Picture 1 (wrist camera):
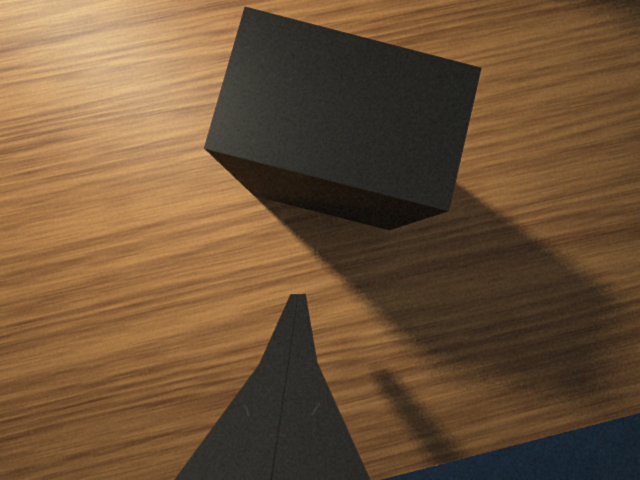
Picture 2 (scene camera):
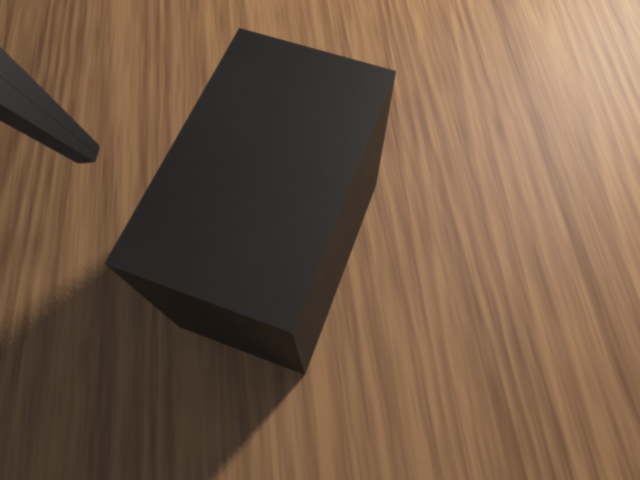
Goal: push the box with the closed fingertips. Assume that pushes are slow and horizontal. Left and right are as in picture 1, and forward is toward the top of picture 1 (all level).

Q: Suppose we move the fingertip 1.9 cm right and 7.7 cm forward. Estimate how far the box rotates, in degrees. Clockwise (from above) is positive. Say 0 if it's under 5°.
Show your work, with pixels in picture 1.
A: The push goes from [298, 299] to [331, 168].
In picture 1, it goes mostly up.
The center of mass is at [336, 149].
The push's line passes through the center of mass.
Pushing up, through the center of mass, slides it with almost no turn.
Answer: 0

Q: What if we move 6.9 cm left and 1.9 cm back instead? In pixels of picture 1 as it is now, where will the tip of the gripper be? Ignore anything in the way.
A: [175, 334]

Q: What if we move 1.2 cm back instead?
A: [298, 321]

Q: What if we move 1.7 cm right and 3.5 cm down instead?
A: [326, 291]
